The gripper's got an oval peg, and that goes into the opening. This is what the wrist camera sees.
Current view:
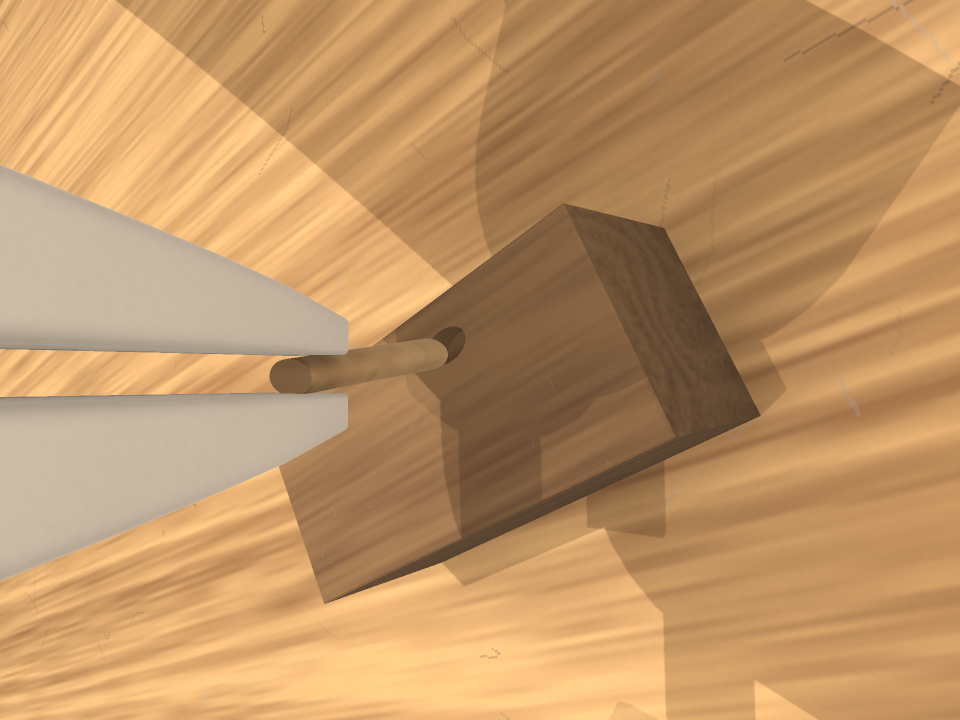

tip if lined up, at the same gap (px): (424, 346)
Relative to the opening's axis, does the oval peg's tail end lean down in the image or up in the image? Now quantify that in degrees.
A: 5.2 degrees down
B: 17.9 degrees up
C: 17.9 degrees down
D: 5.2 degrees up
A
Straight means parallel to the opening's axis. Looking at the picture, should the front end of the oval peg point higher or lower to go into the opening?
lower
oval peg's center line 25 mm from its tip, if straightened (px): (299, 358)
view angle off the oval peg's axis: 41.7 degrees
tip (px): (427, 354)
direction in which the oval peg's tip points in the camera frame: [0.61, -0.12, 0.78]
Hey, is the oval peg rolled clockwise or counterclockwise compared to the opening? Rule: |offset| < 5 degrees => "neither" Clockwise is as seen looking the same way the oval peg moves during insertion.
clockwise
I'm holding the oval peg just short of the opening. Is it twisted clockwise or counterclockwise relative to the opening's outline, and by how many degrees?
Clockwise, 26.5 degrees.
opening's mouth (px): (445, 346)
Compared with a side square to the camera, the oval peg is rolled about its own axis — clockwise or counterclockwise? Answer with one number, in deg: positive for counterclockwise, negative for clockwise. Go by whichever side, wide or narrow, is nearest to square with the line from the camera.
-6.5
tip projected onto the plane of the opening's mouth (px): (448, 353)
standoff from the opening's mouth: 0.0051 m
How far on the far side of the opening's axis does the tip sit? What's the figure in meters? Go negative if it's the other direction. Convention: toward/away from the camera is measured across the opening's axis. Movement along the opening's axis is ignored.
-0.0006
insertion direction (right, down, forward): [0.62, -0.03, 0.78]
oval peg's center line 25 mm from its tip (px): (301, 375)
